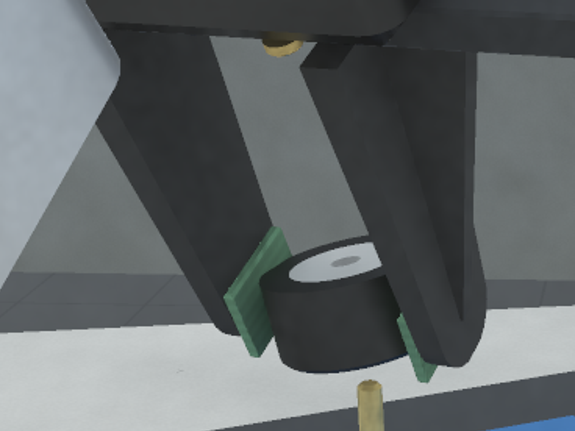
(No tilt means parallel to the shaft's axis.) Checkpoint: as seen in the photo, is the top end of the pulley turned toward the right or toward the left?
left

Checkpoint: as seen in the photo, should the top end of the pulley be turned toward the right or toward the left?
right

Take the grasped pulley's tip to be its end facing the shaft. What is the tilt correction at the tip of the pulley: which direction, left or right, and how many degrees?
Left, 11°
